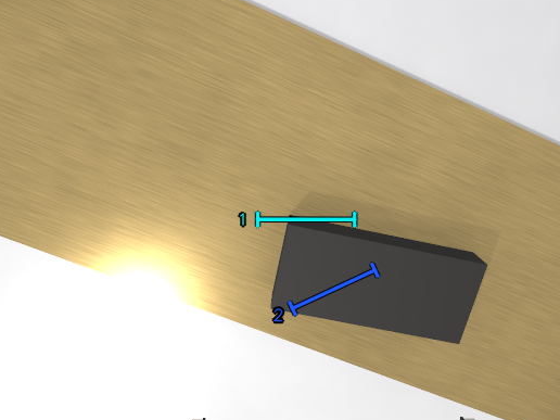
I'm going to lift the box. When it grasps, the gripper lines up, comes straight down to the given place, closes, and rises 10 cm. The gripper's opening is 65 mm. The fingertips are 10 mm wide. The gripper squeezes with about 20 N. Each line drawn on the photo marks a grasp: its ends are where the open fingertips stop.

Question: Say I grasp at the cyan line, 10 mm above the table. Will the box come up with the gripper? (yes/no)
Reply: no
